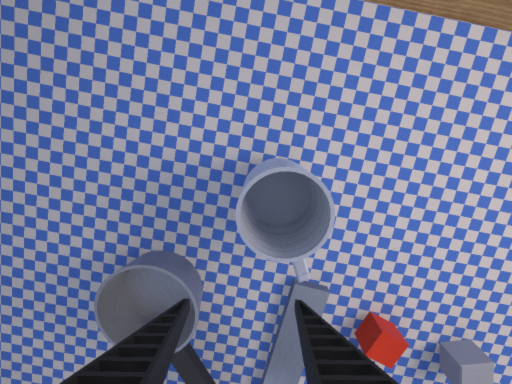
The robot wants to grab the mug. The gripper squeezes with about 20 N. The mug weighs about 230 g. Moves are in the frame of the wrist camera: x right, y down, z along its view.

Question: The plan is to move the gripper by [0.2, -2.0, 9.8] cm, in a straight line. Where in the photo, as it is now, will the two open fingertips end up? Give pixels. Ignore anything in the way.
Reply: [217, 239] and [281, 239]

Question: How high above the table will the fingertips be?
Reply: 6.1 cm

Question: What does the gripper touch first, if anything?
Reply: The mug

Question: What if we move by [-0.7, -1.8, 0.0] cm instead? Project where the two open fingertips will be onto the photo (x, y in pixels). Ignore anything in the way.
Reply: [178, 273] and [283, 274]

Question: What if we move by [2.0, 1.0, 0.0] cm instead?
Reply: [225, 320] and [330, 321]

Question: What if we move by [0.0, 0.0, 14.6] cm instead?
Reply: [222, 249] and [275, 249]

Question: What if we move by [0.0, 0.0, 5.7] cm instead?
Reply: [207, 273] and [283, 274]

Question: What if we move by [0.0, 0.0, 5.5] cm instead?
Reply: [207, 274] and [284, 274]

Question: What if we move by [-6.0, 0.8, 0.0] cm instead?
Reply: [85, 317] and [189, 318]

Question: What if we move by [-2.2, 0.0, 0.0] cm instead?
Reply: [152, 303] and [256, 304]

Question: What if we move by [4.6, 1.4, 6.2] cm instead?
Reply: [265, 289] and [340, 290]
